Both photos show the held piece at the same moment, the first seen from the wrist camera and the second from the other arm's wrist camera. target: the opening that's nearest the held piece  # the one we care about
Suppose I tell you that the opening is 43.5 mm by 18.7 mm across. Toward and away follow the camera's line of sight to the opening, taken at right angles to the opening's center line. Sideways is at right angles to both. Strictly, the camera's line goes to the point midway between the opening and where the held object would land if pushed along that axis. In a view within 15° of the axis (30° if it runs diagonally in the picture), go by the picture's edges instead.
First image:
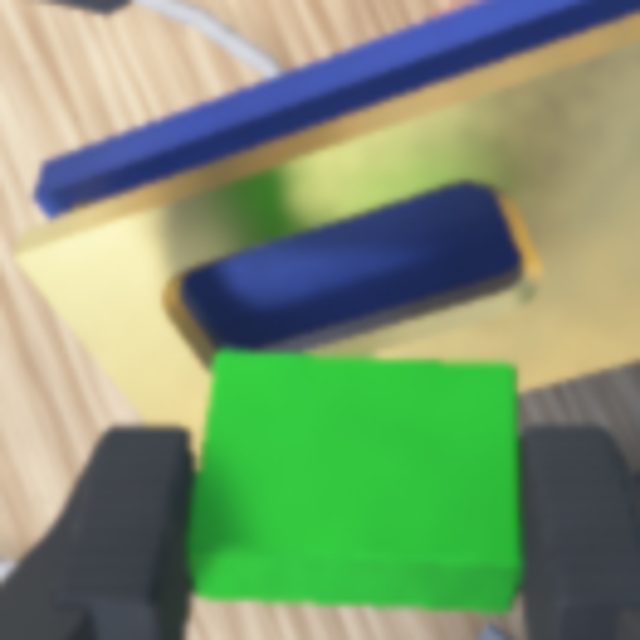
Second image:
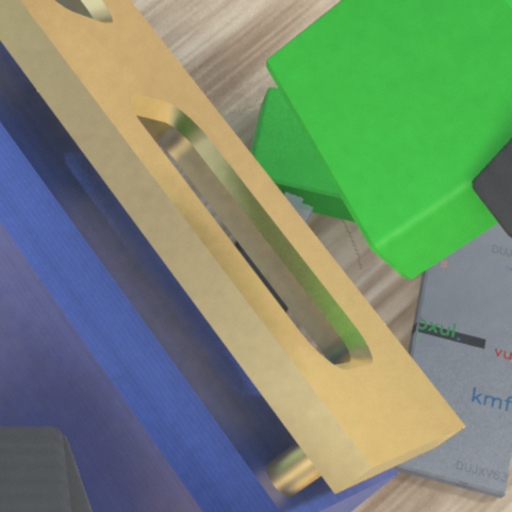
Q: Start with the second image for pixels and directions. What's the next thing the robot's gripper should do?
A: Swing the held piece's rear end 5° toward the top of the picture and 3° nearer to the camera, pivoting on its leading end. Roll it 23° anticlockwise, as seen from its rear end. Shift the held piece 4.8 mm nearer to the camera. Then guide it straight in.
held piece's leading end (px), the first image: (365, 383)
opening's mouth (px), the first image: (349, 291)
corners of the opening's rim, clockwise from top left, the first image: (163, 289), (489, 184), (535, 294), (230, 383)
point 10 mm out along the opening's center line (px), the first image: (348, 345)
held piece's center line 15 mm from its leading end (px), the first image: (359, 482)
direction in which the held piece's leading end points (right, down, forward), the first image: [0.05, -0.79, 0.62]
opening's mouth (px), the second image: (251, 227)
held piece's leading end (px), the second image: (332, 168)
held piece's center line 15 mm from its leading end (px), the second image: (431, 95)
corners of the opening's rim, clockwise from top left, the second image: (129, 100), (186, 115), (370, 351), (326, 359)
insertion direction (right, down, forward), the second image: [-0.64, 0.59, 0.50]
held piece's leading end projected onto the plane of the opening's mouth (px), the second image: (263, 227)
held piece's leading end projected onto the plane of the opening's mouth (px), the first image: (365, 317)
